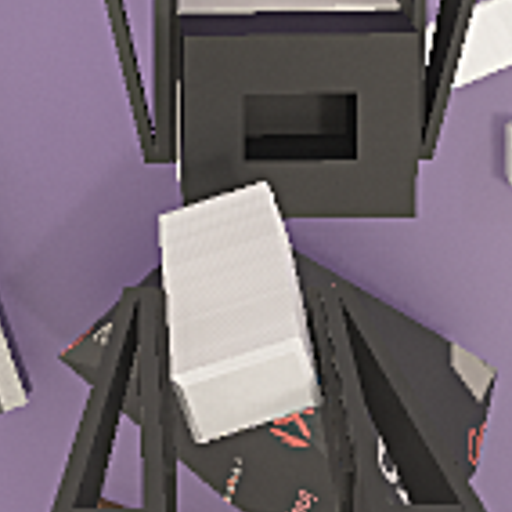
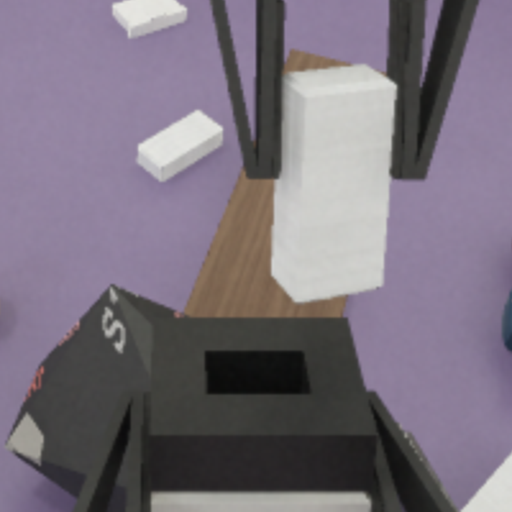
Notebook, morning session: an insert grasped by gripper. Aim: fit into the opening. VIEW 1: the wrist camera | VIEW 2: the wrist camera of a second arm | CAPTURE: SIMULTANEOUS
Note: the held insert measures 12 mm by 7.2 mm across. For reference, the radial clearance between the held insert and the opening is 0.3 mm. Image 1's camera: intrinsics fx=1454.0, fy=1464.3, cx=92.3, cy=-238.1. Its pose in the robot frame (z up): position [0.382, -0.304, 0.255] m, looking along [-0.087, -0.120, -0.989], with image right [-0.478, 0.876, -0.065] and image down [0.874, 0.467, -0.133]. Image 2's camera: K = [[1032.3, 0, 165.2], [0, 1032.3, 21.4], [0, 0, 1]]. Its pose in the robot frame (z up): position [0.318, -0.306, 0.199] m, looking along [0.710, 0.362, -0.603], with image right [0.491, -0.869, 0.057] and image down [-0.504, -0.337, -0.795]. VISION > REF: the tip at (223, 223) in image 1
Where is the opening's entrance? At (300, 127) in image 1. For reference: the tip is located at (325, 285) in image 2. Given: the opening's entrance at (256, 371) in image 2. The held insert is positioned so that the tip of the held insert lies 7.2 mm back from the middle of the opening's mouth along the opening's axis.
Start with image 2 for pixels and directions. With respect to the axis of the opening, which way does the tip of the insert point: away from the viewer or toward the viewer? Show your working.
Tip at (325, 285)
20 mm back along its center line: (334, 140)
If it were straight, that would be at (335, 147)
The difference has a component of 7.7 px away from the viewer
At about 3.96 px/mm, that's 7.7 / 3.96 = 1.9 mm
Its tail end leans asin(1.9 / 20) = 5° that way, so its tip points toward the viewer
So: Toward

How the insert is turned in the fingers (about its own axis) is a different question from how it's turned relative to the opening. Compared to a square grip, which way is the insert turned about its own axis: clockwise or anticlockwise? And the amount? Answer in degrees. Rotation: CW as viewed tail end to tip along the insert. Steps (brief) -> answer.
Across its tip, its midline runs from (288, 292) to (361, 278)
Square in the fingers, that would run from (284, 285) to (366, 285)
So it's rolled about 19° anticlockwise
So: Anticlockwise, 19 deg

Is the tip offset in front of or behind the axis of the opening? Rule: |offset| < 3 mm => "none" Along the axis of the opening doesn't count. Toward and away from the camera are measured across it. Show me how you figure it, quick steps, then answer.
Image 2: tip at (325, 285), opening at (256, 371)
Image 1: tip at (223, 223), opening at (300, 127)
Let g be the gap along the axis, d the offset away from image 2's camera, and s the offset to the right in image 2
s ≈ 8.0 mm
In image 2 it looks 11.1 mm out along the axis: 0.76 g + 0.65 d - 0.03 s = 11.1
In image 1 it looks 6.6 mm out along the axis: 0.38 g + 0.82 d - 0.43 s = 6.6
Solving: g = 7.4 mm, d = 8.8 mm
So: Behind

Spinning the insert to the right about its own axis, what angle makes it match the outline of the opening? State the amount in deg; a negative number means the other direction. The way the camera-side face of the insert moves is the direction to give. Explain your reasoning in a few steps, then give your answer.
Across its tip, its midline runs from (288, 292) to (361, 278)
Matched to the opening, that would run from (284, 285) to (366, 285)
So it's rolled about 19° to the right
So: -19

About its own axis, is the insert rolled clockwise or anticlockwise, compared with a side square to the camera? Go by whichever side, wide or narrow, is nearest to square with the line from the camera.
Anticlockwise

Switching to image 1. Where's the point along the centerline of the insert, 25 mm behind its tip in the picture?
(245, 372)

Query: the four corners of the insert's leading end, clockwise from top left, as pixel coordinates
(168, 215), (261, 185), (278, 230), (185, 260)

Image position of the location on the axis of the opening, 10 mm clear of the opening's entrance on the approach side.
(314, 163)

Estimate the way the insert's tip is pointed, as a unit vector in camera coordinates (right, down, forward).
[0.01, -0.22, 0.97]

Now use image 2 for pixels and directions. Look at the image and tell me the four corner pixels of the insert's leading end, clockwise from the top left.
(279, 281), (351, 268), (373, 289), (298, 303)

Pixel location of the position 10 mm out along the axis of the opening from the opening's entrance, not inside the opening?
(259, 305)

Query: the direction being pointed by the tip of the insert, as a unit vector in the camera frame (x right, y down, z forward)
[-0.01, 0.96, 0.28]

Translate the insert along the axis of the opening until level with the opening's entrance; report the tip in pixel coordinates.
(322, 331)

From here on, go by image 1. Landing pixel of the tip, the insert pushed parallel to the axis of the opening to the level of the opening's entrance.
(217, 195)

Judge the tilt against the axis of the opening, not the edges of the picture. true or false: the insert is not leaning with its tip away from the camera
true

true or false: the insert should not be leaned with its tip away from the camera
false
